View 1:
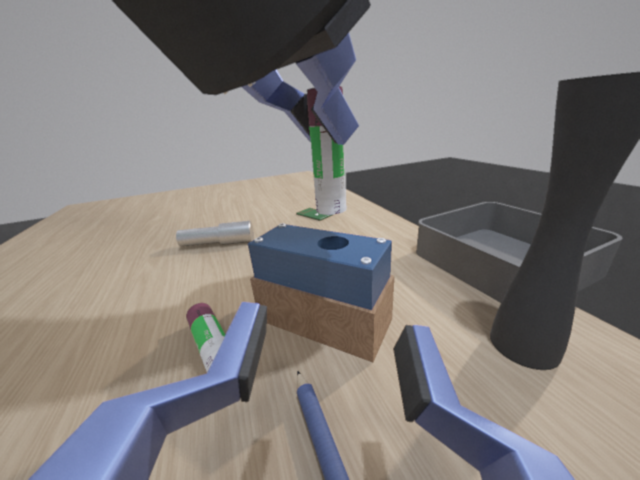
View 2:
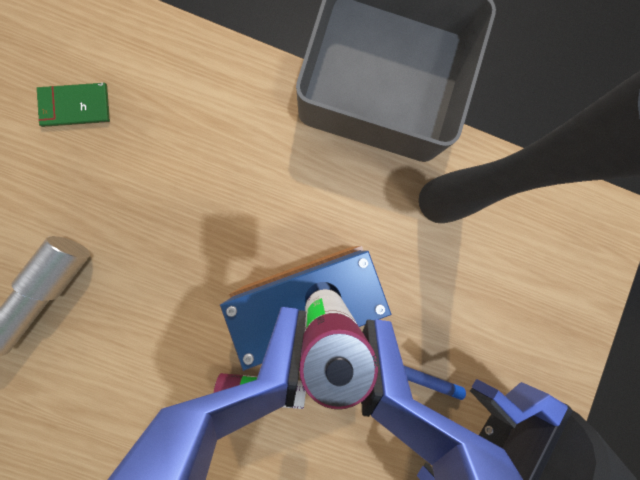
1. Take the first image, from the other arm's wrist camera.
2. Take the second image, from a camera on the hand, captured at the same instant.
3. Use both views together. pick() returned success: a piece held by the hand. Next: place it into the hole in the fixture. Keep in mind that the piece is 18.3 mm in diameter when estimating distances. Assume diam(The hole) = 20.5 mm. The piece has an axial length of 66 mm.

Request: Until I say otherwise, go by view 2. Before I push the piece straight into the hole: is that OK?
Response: Yes. It's lined up and straight, so guide it straight in.
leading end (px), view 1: [331, 210]
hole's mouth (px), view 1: [333, 242]
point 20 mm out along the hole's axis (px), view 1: [331, 213]
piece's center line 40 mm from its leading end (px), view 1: [327, 140]
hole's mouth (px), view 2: [323, 300]
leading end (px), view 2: [324, 309]
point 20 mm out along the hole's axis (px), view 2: [325, 308]
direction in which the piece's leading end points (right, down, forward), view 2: [-0.03, 0.04, 1.00]
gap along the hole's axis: 21.8 mm
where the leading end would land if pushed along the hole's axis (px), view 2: [322, 300]
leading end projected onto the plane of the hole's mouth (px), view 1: [333, 242]
